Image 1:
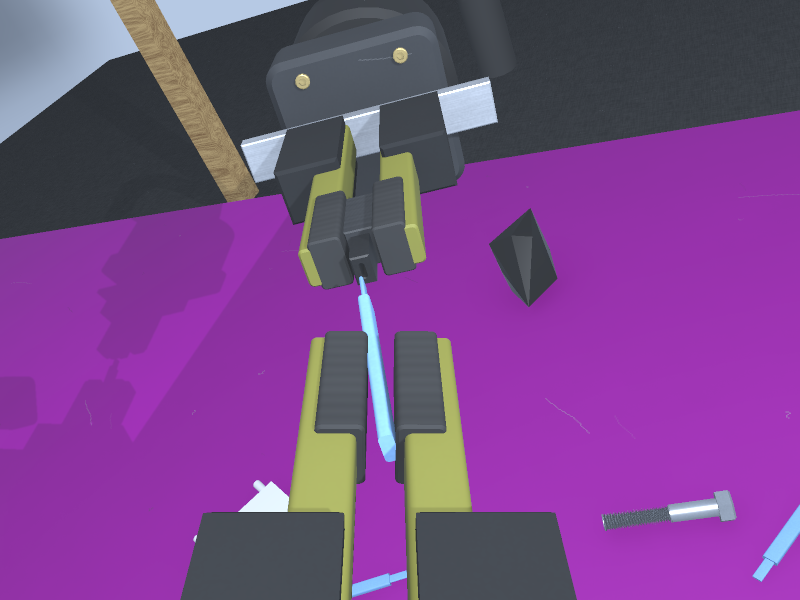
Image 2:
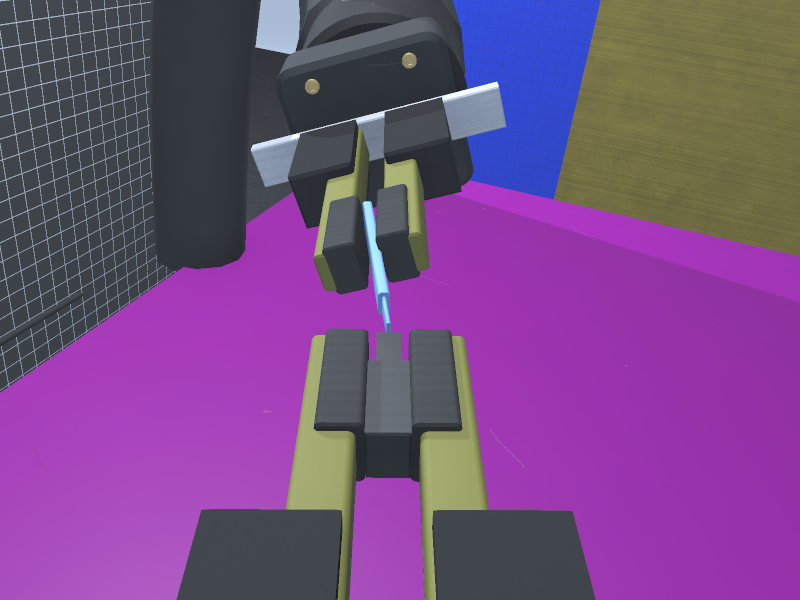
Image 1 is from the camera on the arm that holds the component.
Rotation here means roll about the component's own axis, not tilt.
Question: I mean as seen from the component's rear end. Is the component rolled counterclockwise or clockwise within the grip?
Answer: Counterclockwise
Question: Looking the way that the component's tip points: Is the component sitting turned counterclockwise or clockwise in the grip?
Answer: Counterclockwise
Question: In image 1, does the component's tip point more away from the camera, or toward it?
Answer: Away
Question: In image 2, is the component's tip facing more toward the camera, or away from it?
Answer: Toward
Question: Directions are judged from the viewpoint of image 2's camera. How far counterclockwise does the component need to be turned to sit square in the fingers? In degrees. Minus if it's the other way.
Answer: 16
